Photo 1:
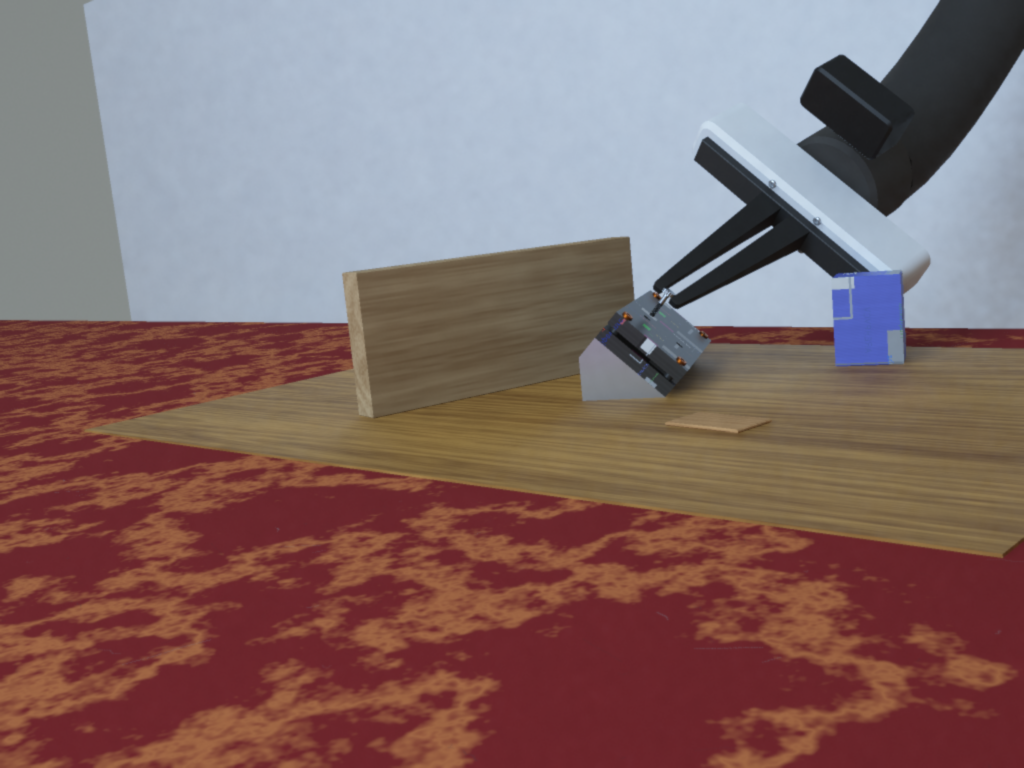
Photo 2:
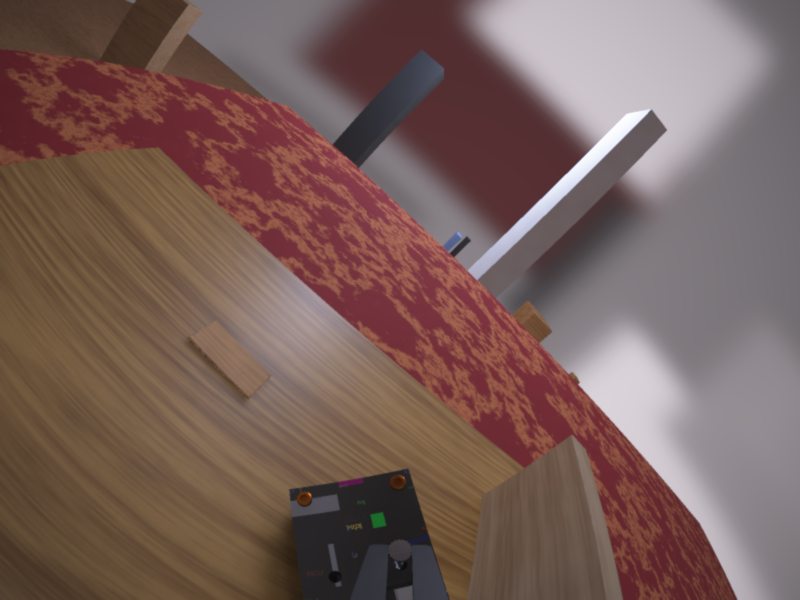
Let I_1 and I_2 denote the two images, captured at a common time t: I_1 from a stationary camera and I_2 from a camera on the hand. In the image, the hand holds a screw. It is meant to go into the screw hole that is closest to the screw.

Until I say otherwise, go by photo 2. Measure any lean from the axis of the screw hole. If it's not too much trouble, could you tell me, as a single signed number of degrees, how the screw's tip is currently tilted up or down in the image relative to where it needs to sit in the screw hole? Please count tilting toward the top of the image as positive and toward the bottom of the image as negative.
-2°

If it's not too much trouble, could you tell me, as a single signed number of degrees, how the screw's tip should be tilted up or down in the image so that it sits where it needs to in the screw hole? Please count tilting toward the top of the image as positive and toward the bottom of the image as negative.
+2°

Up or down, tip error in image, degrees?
Down 2°

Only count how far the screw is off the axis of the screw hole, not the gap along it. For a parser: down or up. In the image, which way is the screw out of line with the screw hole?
down

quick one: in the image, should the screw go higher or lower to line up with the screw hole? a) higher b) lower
a

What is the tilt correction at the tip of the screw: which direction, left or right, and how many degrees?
Right, 2°

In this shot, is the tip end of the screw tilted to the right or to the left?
It's tilted to the left.

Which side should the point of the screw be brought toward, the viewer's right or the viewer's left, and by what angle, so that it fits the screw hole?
The viewer's right, 2°

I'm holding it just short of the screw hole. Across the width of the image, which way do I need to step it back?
To the right.

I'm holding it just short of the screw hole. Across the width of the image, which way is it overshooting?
To the left.

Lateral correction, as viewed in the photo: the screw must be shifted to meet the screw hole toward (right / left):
Right
